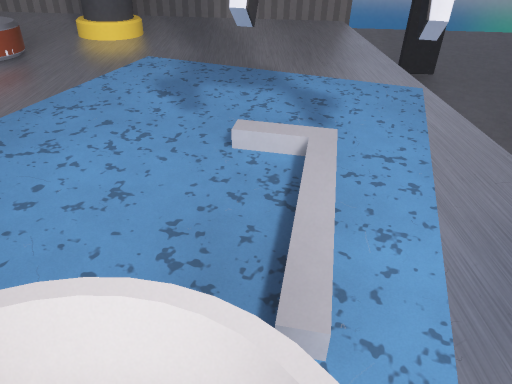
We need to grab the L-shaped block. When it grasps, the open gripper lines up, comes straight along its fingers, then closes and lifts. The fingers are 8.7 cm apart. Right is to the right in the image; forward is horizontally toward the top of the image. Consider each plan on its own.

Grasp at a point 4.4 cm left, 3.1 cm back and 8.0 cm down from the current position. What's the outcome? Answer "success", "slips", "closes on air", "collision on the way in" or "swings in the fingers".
collision on the way in

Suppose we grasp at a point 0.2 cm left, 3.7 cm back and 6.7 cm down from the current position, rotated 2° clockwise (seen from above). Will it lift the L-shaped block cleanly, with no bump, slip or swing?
Yes

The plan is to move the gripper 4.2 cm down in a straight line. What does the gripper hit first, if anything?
Nothing

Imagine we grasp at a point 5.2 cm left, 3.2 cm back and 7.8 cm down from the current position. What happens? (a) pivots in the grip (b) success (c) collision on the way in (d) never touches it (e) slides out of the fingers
c

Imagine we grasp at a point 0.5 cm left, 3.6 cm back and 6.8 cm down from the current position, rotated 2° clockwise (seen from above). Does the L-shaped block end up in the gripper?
Yes

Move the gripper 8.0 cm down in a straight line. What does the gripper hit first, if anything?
The L-shaped block

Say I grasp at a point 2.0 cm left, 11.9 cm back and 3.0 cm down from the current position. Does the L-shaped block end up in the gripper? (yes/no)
no

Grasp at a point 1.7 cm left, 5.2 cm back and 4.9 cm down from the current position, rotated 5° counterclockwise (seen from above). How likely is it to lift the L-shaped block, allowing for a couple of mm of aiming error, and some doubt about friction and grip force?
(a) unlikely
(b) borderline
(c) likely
a

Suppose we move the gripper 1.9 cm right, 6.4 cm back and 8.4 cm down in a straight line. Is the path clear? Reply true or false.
false

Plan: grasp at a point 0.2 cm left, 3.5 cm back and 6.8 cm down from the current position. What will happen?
It's held firmly, and lifts cleanly.

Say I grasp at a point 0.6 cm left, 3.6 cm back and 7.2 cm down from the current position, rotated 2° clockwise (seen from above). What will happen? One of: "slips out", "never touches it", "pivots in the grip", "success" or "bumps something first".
success

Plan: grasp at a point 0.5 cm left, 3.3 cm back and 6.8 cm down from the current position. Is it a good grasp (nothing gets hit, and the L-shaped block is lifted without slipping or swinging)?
Yes

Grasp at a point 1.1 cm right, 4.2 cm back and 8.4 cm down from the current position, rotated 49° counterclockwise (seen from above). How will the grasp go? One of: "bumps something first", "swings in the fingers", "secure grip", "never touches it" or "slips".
bumps something first
